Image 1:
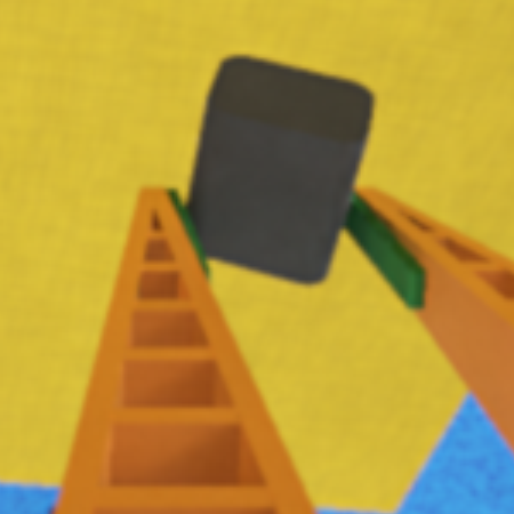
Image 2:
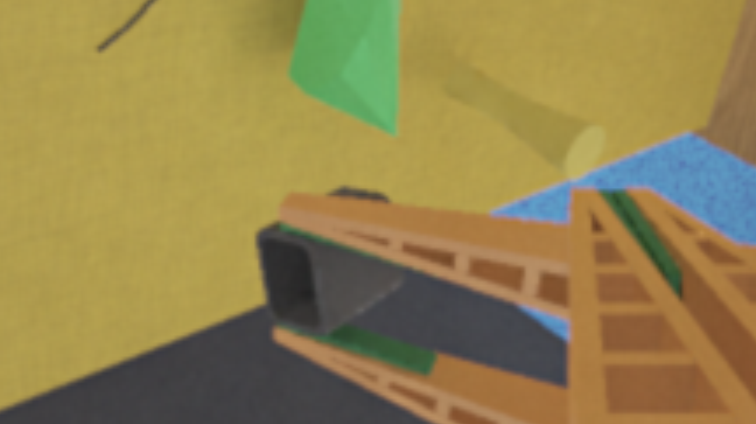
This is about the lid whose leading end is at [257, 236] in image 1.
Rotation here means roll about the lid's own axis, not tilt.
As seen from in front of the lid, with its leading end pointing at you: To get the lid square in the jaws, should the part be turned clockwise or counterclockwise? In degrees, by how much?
clockwise, 18.9°

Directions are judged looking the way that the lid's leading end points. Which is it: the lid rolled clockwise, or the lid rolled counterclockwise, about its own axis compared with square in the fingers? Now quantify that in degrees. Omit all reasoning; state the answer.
clockwise, 18.9°

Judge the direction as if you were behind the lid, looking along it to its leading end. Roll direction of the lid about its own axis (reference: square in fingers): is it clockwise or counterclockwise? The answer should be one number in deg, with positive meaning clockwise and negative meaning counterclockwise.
18.9

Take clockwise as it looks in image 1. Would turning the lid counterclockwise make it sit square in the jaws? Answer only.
yes
